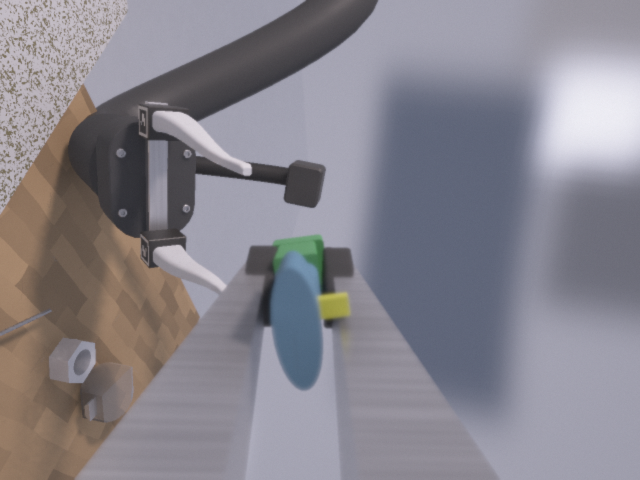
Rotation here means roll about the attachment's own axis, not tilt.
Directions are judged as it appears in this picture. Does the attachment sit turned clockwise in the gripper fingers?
No
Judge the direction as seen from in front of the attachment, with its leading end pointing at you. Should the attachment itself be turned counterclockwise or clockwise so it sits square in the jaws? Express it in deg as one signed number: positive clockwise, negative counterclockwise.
-9
